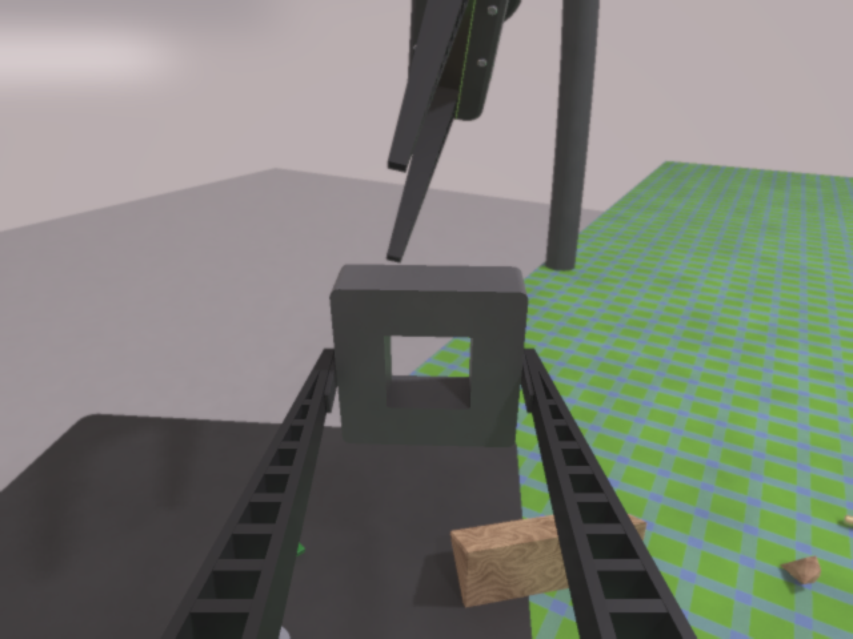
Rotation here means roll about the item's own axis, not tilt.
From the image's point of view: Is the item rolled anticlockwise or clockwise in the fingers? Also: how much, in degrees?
0 deg

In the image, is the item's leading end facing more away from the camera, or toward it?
Away
